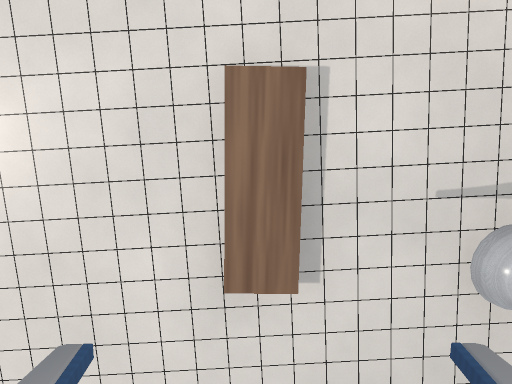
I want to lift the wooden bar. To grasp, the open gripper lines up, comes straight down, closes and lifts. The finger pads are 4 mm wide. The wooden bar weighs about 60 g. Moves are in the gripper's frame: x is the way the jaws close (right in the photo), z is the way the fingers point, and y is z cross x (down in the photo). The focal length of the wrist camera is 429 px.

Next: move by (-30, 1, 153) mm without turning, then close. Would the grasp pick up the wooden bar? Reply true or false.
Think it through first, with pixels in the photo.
Open fingertips: (134, 210) and (283, 210)
Their height above the table: 8 mm
Way in: a finger hits the wooden bar at (288, 210).
Answer: false
